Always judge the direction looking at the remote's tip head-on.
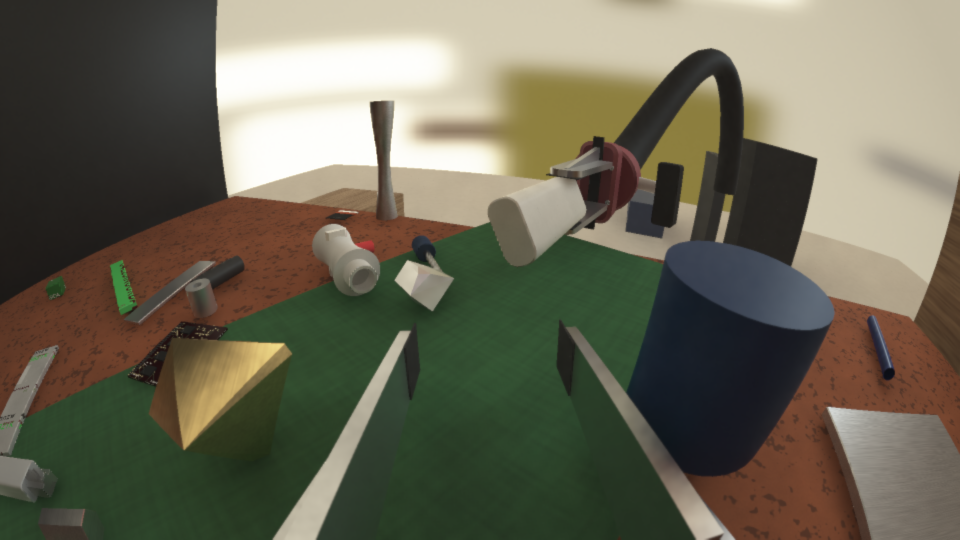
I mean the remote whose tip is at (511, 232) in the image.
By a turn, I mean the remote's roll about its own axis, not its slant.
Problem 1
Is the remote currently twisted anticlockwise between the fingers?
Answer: yes
